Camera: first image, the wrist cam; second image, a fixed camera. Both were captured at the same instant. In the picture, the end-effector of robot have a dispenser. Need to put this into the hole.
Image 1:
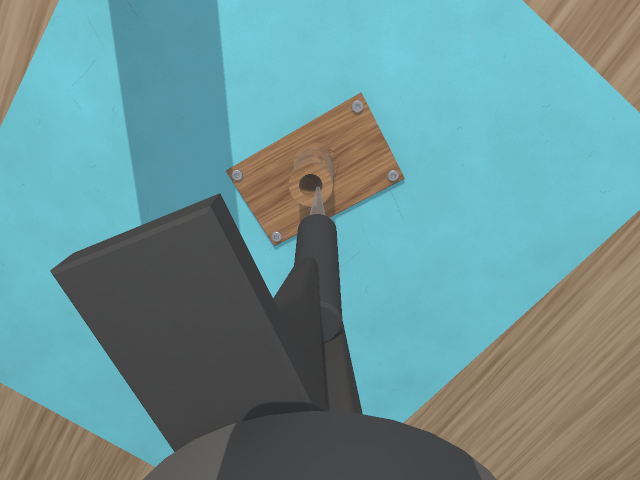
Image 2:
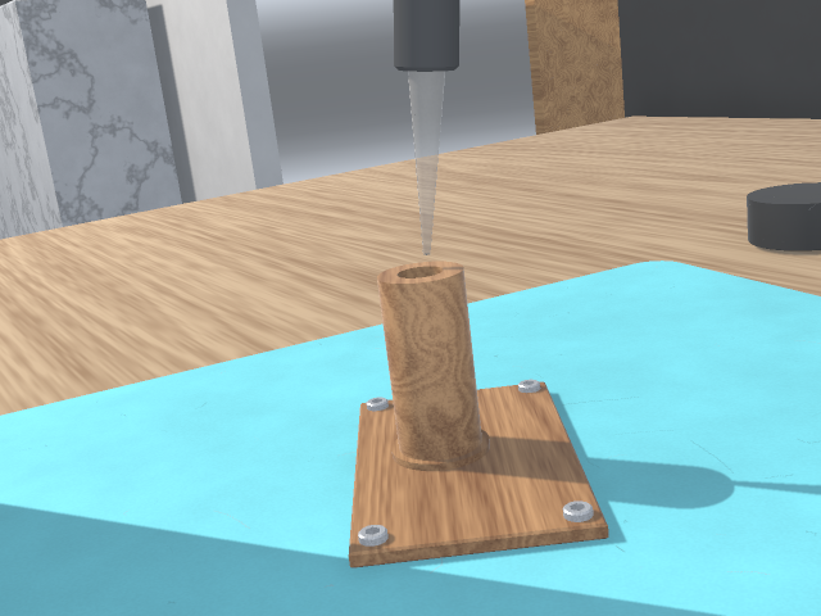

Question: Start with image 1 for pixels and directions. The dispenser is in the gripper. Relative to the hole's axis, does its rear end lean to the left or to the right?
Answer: Right
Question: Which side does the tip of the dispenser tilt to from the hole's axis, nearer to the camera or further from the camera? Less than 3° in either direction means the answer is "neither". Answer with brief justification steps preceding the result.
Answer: If it were straight, the dispenser would be seen about 16° from end-on
It's seen about 22° from end-on
Its rear end leans 22 - 16 = 6° further from the camera, so its tip points nearer to the camera
So: Nearer
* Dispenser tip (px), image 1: (318, 188)
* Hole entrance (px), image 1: (310, 185)
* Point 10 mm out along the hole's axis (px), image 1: (309, 191)
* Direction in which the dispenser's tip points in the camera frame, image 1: [0.00, -0.47, 0.88]
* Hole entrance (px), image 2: (420, 272)
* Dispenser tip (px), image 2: (426, 254)
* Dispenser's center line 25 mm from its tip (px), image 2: (426, 155)
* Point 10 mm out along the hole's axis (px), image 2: (415, 233)
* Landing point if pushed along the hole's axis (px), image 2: (428, 268)
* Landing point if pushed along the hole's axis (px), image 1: (318, 186)
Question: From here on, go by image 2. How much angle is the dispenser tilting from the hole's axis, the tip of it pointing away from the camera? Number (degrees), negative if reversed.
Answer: 1
